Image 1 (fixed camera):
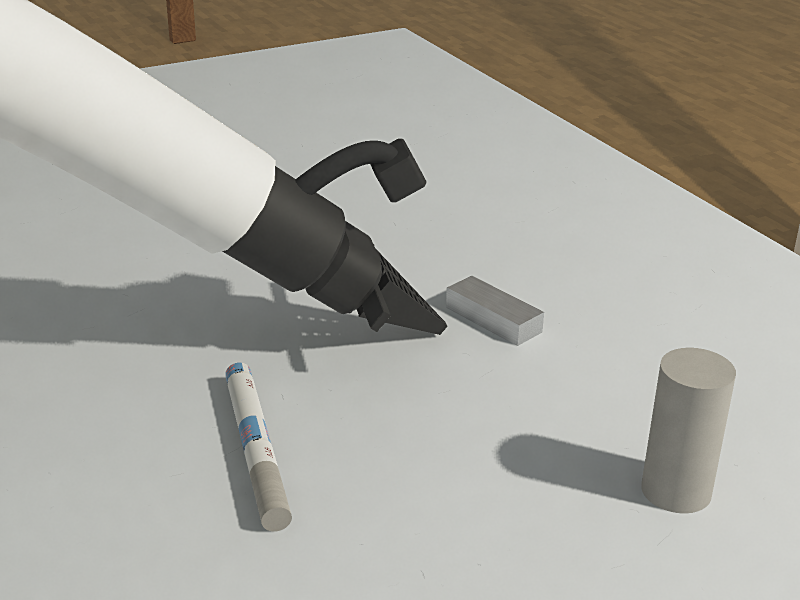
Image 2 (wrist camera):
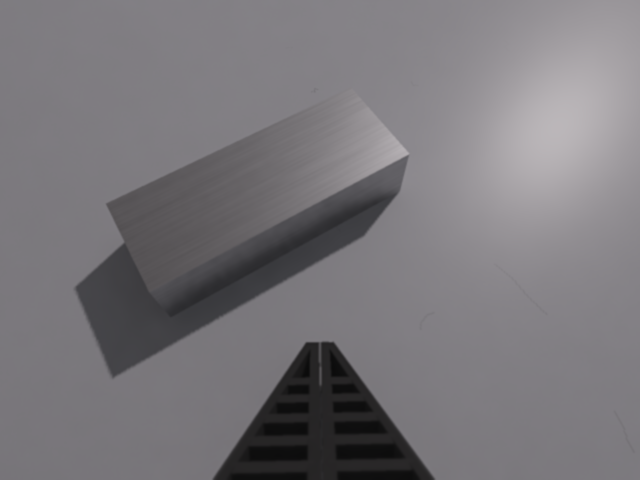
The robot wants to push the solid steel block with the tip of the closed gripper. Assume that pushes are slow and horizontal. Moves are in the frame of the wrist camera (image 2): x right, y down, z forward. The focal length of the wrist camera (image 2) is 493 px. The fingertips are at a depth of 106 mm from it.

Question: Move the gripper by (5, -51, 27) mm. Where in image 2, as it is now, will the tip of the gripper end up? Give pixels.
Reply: (337, 143)

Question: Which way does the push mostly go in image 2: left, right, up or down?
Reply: up

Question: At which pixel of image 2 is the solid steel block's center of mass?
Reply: (265, 196)

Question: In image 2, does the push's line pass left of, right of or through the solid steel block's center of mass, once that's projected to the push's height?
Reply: Right of it

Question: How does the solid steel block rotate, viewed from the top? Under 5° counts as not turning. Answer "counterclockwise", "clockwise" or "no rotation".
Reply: counterclockwise
